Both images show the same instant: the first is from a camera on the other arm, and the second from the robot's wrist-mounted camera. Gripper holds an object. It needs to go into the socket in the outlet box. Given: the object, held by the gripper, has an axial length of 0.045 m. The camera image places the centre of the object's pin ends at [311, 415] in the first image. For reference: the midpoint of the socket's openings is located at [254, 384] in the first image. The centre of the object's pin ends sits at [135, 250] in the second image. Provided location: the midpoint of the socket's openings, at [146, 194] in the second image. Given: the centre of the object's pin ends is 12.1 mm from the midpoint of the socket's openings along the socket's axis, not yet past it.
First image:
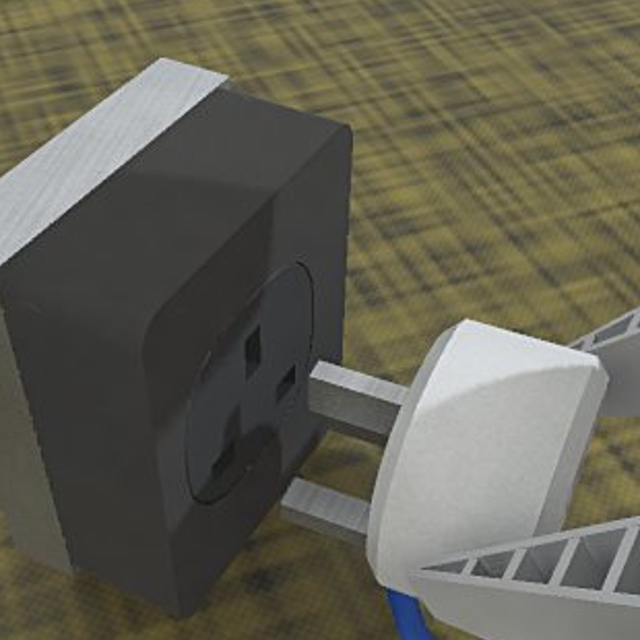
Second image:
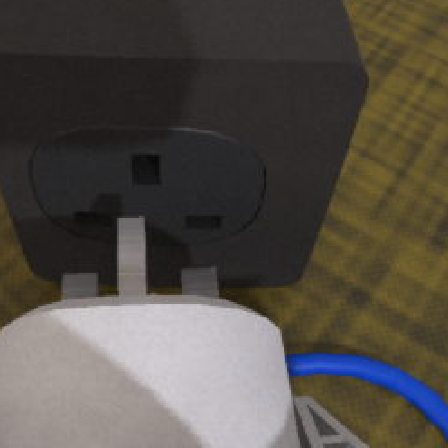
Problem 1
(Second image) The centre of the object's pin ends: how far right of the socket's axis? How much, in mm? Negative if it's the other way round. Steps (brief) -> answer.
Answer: Tip at [135, 250], socket at [146, 194]
Gap along the axis ≈ 12.1 mm
Pushed straight in, it lands at [139, 195]
Its miss has a component of 7.3 px left
Scale that way ≈ 5.34 px/mm
Offset = 7.3 / 5.34 = 1.4 mm
Final answer: -1.4

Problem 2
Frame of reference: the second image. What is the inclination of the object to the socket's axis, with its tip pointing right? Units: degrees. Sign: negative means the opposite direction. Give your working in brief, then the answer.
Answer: Tip at [135, 250]
30 mm back along its center line: [142, 413]
If it were straight, that would be at [125, 413]
The difference has a component of 16.0 px right
At about 6.72 px/mm, that's 16.0 / 6.72 = 2.4 mm
Its back end leans asin(2.4 / 30) = 5° that way, so its tip points left
Final answer: -5

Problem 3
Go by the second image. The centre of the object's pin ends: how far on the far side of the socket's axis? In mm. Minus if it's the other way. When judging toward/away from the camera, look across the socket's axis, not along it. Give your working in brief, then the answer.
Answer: The second image: tip at [135, 250], socket at [146, 194]
The first image: tip at [311, 415], socket at [254, 384]
Let g be the gap along the axis, d the offset away from the second image's camera, and s the offset to the right in the second image
s ≈ -1.4 mm
In the second image it looks 10.1 mm out along the axis: 0.82 g + 0.58 d = 10.1
In the first image it looks 1.3 mm across the axis (down is positive): 0.71 d - 0.7 s = 1.3
Solving: g = 12.0 mm, d = 0.5 mm
Final answer: 0.5

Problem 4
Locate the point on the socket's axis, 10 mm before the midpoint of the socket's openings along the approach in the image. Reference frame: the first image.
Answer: [304, 404]

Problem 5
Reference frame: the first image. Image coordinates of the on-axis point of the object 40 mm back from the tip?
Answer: [541, 490]

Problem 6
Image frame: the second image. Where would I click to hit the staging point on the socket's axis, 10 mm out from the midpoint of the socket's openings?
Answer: [144, 239]

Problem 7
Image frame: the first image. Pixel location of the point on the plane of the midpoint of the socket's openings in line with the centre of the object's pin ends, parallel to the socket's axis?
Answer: [250, 391]
